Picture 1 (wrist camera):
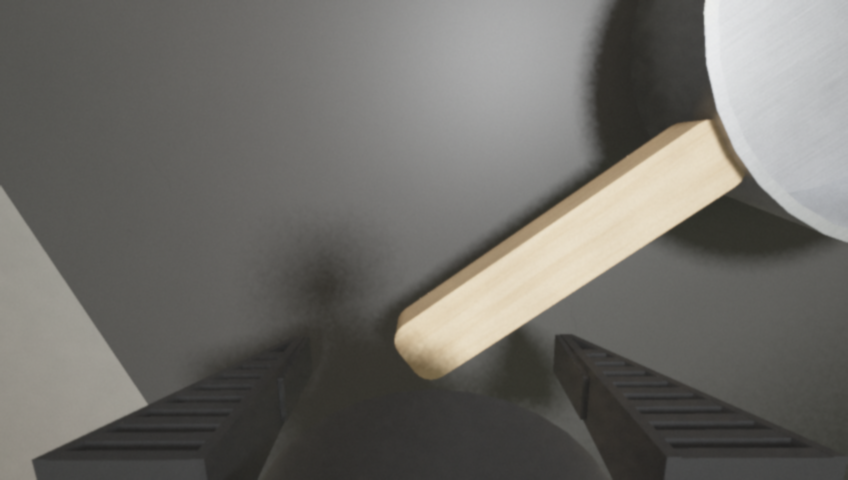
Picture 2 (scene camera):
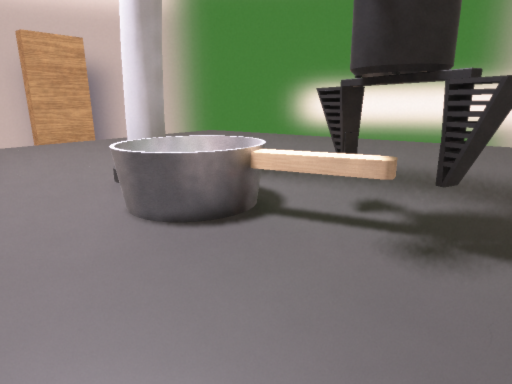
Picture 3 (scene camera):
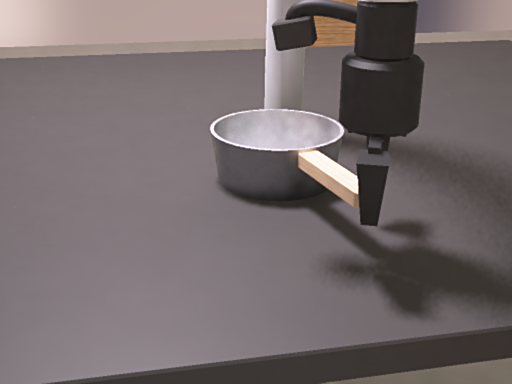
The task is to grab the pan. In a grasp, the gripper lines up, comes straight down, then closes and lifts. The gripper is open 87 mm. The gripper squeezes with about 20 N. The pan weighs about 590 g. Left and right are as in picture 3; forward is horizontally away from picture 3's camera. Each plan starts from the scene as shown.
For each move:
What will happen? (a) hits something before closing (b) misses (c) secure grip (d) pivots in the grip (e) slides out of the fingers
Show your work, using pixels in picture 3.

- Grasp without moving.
Open fingertips: (369, 222) and (374, 184)
Their height above the table: 43 mm
Way in: clear.
The fingers overlap it by 13 mm from their tips.
They meet a corner or a slope.
That's too steep for friction to hold.
Answer: e

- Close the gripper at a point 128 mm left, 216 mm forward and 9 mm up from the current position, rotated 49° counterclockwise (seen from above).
Open fingertips: (214, 111) and (259, 129)
Their height above the table: 53 mm
Way in: clear.
The fingers overlap it by 7 mm from their tips.
Width at the pads: 5 mm
Once gripped, the pads press on it about 10° from head-on.
Weight: about 590 g
Center of mass: (279, 162), 77 mm horizontally from the middle of where it's gripped
That's more twist than the pads can resist.
Answer: d
